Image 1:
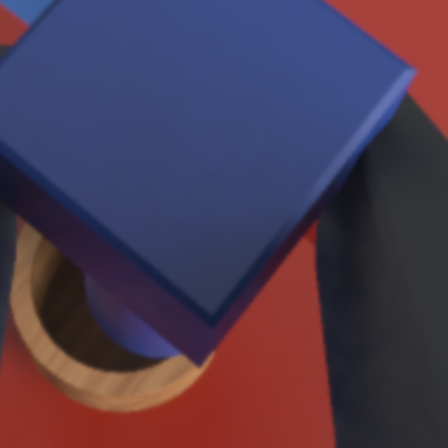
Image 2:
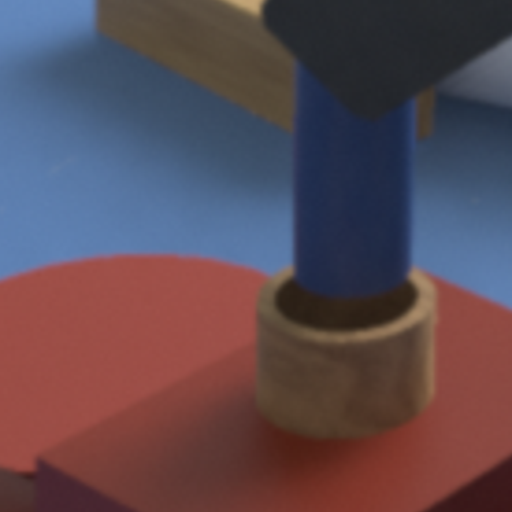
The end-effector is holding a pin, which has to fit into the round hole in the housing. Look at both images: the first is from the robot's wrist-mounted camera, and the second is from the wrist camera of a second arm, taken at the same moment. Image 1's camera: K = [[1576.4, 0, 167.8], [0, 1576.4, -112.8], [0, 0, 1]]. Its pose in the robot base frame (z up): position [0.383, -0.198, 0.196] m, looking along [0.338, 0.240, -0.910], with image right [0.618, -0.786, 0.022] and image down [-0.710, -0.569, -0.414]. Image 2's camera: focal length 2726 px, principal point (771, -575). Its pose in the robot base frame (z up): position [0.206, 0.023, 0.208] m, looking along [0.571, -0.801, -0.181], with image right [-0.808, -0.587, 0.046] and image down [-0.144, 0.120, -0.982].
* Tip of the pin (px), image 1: (161, 278)
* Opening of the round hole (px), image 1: (121, 279)
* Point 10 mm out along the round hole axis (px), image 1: (120, 256)
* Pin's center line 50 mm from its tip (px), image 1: (183, 112)
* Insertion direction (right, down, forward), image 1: [-0.02, 0.41, 0.91]
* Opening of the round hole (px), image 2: (346, 296)
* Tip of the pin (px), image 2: (352, 268)
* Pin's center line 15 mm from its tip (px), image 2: (354, 144)
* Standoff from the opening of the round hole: 2 mm
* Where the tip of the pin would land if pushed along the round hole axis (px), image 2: (352, 280)
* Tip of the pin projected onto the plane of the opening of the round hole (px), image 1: (161, 281)
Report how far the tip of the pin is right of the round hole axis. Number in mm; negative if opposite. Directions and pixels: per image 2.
1
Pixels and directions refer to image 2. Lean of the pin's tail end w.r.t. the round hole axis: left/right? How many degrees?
0°
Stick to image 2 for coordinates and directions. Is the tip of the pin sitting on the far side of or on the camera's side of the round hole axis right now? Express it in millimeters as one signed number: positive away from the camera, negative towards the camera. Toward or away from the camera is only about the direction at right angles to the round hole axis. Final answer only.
3
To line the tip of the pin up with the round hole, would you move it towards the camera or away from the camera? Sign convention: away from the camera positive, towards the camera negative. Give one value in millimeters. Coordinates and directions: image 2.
-3
